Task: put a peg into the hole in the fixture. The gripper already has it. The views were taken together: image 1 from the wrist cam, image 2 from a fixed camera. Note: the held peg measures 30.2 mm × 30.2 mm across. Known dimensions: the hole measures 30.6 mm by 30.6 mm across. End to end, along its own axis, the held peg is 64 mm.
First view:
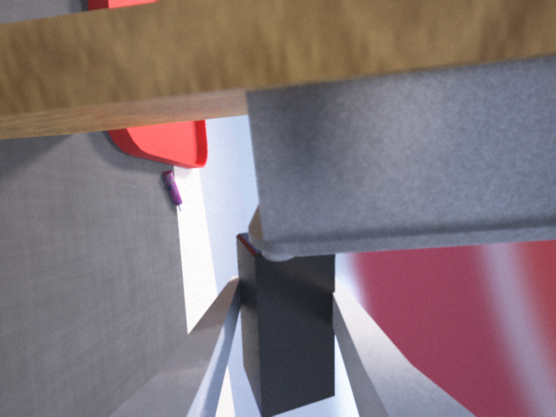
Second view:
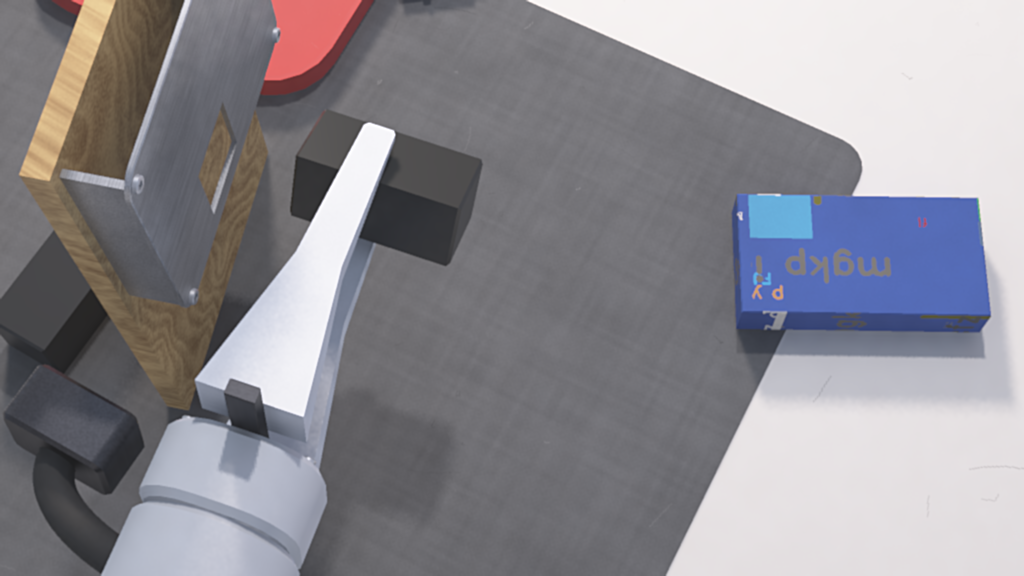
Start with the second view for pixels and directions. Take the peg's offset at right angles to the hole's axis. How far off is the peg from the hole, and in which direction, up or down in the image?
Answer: 5.1 mm up
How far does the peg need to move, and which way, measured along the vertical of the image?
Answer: 5.1 mm toward the bottom
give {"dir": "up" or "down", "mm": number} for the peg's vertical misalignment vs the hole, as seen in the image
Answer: {"dir": "up", "mm": 5.1}
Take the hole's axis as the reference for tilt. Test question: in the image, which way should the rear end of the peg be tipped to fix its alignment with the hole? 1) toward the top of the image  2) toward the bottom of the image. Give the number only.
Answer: 1
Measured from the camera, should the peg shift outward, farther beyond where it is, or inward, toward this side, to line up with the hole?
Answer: Inward
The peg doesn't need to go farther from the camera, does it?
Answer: No, it doesn't.
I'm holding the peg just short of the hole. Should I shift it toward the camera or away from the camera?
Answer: I should shift it toward the camera.
